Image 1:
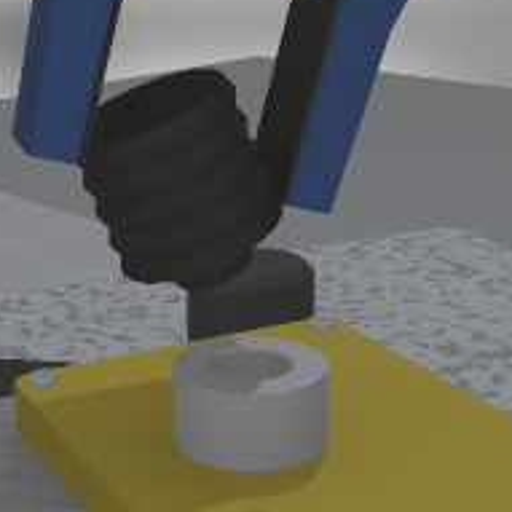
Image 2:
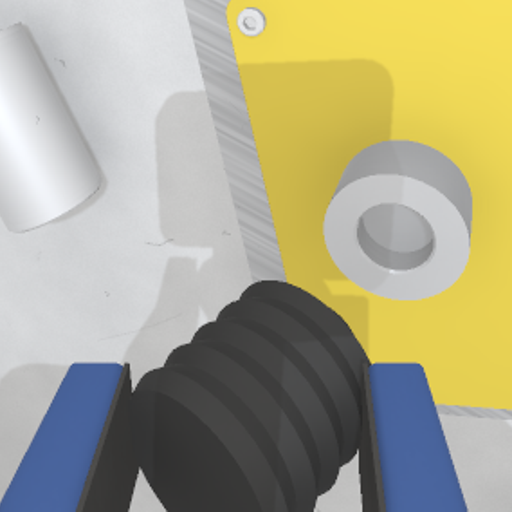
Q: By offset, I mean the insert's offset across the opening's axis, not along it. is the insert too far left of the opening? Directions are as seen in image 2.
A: yes
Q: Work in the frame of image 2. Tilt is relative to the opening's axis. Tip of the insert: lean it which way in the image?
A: Left
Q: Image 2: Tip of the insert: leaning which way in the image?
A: Right
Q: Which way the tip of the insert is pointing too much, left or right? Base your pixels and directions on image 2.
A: It points too much to the right.
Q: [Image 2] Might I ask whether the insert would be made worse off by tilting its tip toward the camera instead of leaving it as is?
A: Yes
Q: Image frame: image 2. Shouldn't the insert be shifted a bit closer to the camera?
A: Yes
